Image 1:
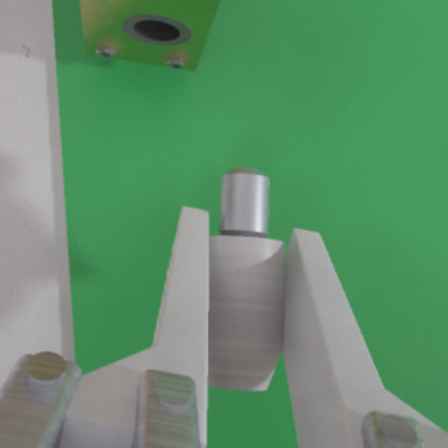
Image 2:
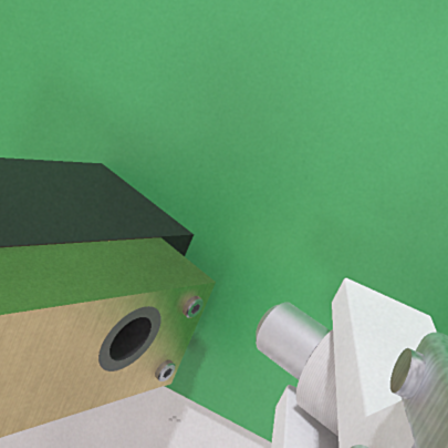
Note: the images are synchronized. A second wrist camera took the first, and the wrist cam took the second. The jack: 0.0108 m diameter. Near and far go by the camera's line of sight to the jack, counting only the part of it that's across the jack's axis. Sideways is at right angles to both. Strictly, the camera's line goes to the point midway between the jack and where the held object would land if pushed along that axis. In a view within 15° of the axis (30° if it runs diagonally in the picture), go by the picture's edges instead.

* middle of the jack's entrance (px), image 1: x=156, y=30
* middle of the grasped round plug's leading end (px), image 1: x=245, y=171
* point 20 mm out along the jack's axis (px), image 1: x=142, y=115
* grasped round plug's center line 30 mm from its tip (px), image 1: x=239, y=329
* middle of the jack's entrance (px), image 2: x=130, y=338
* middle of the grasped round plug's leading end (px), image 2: x=269, y=322
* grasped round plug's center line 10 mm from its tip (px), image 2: x=310, y=351
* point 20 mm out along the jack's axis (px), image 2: x=192, y=397
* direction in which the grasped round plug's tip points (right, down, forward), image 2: [-0.77, -0.37, 0.52]
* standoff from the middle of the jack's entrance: 28 mm
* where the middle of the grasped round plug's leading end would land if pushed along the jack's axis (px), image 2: x=172, y=244
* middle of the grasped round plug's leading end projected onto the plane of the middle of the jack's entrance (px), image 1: x=256, y=47
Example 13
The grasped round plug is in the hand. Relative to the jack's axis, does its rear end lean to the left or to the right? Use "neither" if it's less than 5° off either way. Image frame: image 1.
neither
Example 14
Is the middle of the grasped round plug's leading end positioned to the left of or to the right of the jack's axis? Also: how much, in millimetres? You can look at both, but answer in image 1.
right, 23 mm
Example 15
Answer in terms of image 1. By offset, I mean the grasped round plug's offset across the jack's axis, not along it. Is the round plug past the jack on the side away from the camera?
Yes
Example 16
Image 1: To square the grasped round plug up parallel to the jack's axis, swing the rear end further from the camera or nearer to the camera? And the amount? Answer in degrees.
0°
